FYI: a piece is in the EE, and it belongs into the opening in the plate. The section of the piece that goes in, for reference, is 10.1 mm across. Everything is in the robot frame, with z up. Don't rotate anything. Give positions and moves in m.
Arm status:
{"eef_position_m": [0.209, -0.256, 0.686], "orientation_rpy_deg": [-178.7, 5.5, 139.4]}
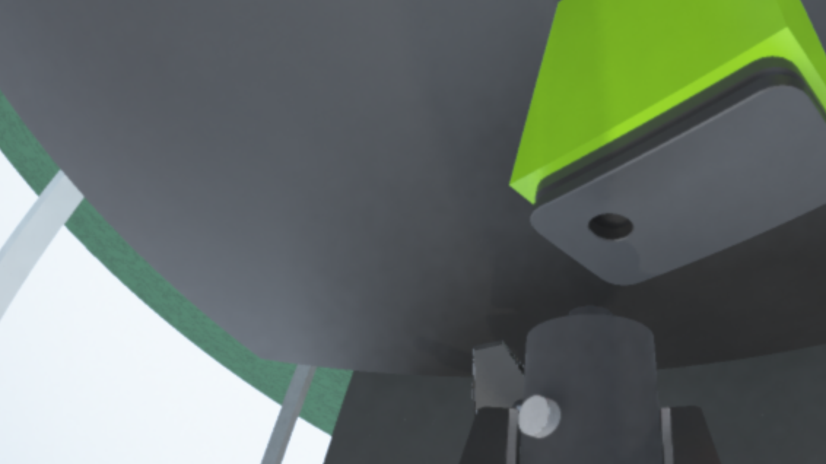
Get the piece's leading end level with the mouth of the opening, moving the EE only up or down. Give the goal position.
[0.209, -0.256, 0.661]
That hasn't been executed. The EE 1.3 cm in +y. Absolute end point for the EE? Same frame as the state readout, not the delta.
[0.209, -0.243, 0.686]
